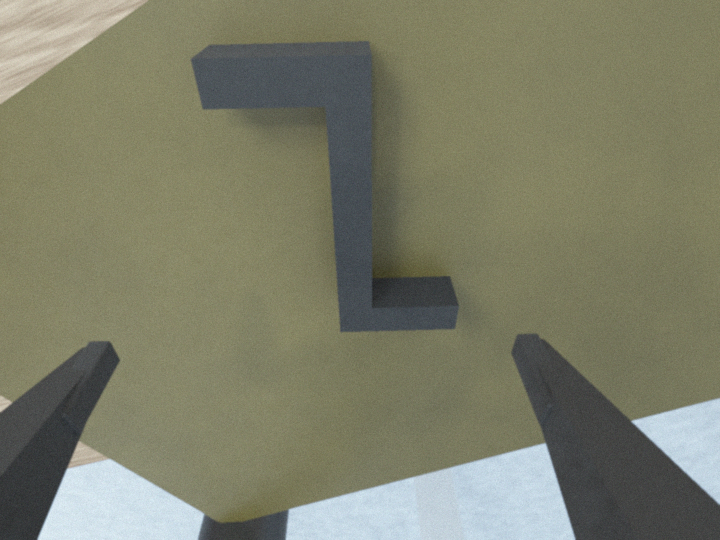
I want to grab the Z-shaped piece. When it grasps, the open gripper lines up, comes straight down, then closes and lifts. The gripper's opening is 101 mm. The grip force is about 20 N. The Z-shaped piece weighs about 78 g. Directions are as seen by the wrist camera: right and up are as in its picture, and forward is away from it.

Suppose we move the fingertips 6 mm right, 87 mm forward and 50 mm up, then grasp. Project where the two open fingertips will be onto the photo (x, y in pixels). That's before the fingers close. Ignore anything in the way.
[239, 206] and [459, 203]

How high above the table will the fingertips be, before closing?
7 mm

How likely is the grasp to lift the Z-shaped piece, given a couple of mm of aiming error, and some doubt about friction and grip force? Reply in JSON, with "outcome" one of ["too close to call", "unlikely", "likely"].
{"outcome": "likely"}

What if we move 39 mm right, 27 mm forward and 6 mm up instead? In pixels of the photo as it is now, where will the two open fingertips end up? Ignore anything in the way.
[289, 316] and [604, 311]

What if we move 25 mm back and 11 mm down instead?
[44, 431] and [557, 421]

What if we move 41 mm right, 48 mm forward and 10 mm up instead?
[303, 299] and [578, 294]

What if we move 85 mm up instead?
[116, 16] and [513, 13]

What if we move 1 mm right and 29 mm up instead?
[122, 237] and [518, 231]

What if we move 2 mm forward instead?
[121, 348] and [509, 341]

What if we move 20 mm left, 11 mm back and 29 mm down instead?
[1, 486] and [445, 477]
